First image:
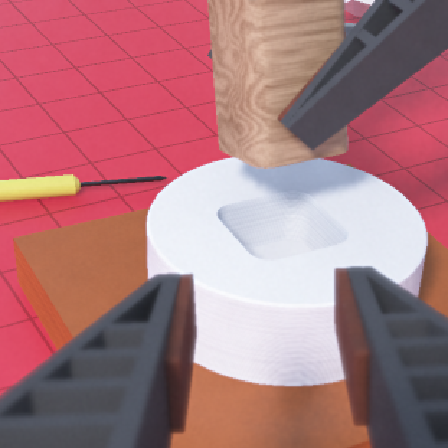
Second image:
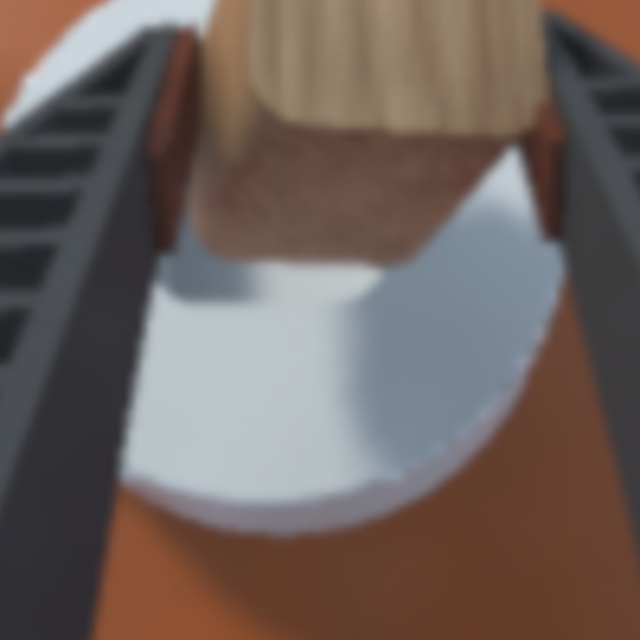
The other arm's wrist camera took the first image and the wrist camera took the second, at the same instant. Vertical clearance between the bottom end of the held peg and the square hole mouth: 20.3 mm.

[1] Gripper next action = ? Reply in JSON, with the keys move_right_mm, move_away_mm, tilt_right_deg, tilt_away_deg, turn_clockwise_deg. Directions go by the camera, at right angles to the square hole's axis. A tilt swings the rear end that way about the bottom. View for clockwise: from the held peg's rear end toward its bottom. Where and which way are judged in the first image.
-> {"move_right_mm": 1.3, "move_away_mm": -6.7, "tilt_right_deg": 7, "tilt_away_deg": -12, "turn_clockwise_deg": 0}

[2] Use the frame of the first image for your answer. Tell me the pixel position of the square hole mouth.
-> (281, 223)

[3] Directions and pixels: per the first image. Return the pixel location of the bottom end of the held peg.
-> (282, 148)

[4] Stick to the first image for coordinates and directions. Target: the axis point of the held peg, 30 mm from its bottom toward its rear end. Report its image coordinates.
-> (277, 38)

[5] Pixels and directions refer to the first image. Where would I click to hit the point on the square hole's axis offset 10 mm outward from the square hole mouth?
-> (284, 193)

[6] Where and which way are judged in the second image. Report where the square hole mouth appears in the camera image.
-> (267, 192)

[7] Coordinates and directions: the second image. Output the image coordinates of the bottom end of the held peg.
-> (309, 150)

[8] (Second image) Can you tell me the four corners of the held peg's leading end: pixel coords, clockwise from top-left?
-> (191, 34), (419, 50), (430, 269), (190, 259)

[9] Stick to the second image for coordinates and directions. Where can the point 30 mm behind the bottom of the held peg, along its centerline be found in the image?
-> (367, 45)

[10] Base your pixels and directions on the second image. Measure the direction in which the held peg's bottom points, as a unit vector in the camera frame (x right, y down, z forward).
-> [-0.25, 0.38, 0.89]

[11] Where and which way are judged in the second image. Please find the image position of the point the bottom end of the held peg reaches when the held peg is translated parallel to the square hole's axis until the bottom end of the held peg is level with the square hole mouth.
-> (315, 207)

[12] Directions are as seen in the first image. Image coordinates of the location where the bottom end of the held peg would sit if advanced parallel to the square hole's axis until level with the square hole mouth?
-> (278, 211)

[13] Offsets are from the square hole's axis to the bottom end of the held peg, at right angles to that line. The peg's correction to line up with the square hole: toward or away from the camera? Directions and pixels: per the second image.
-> Away
